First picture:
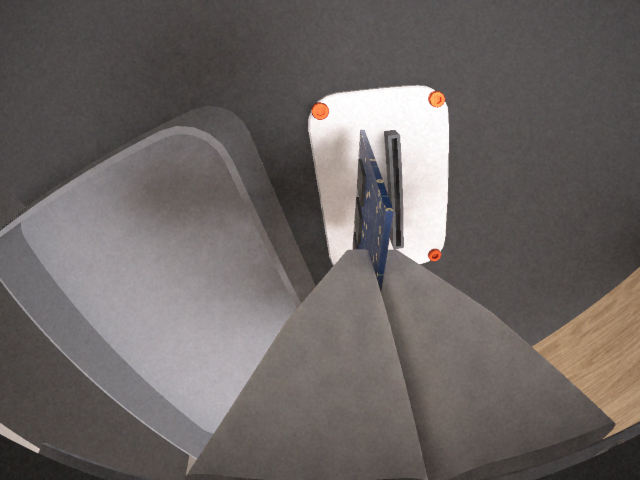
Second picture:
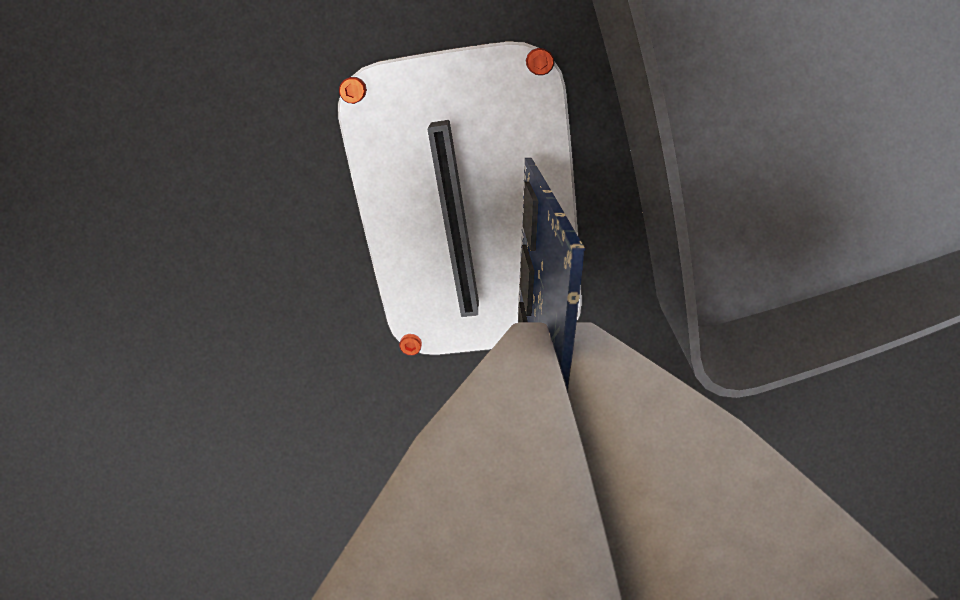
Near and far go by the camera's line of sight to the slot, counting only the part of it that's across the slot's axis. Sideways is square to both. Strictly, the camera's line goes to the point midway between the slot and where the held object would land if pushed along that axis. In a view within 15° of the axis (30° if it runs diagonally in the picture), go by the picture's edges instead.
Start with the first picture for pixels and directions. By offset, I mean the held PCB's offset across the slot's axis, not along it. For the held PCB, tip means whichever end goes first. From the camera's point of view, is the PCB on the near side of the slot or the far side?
The near side.
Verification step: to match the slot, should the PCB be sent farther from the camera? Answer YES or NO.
YES
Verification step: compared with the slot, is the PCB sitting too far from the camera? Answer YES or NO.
NO
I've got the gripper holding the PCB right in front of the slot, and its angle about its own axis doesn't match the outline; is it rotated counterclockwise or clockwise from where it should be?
It's rotated 8.6° clockwise from where it should be.
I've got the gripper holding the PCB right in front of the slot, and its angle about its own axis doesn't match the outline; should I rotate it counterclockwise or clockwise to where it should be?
Rotate it 8.6° counterclockwise.
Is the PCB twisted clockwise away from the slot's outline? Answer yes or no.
Yes
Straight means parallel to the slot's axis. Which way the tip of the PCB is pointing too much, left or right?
It points too much to the right.
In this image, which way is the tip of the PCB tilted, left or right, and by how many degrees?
Right, 3.5 degrees
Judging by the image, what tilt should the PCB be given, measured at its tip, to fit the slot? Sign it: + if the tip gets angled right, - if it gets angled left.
-3.5°
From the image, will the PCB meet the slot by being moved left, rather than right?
No
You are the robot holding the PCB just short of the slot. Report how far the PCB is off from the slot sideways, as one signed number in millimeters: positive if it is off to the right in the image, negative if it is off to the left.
-13 mm
